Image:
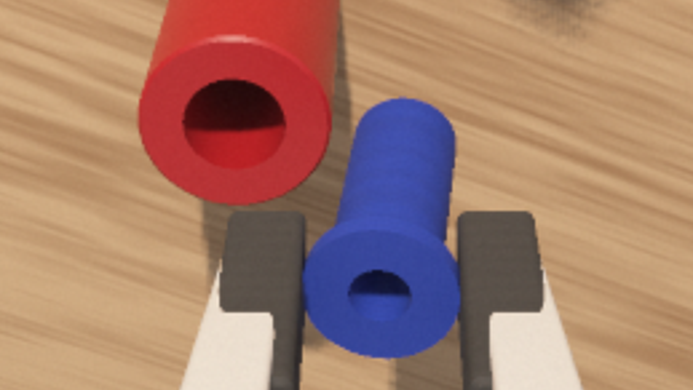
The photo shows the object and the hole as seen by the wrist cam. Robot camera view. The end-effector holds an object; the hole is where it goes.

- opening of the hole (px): (234, 124)
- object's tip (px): (405, 142)
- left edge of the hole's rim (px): (182, 120)
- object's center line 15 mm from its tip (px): (390, 234)
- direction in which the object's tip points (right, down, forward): [0.10, -0.47, 0.88]
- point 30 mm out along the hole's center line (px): (202, 307)
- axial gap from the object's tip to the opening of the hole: 2.6 mm
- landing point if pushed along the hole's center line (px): (405, 128)
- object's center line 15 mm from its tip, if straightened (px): (407, 227)

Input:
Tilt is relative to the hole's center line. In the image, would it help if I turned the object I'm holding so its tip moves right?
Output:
No

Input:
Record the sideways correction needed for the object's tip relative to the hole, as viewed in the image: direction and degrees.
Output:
Left, 5.4°

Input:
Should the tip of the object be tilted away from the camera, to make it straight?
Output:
Yes
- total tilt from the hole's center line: 6.3 degrees
